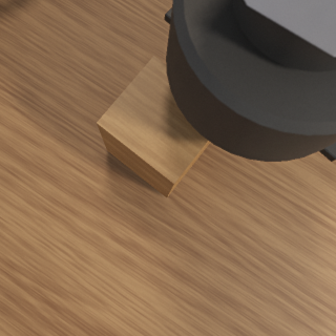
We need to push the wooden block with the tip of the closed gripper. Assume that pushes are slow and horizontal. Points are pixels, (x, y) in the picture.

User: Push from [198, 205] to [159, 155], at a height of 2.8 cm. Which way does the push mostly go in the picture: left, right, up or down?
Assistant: up

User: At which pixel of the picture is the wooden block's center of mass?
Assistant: [161, 133]

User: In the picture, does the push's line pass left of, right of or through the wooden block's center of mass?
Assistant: Left of it

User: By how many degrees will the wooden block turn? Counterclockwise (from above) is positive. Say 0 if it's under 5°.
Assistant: -18
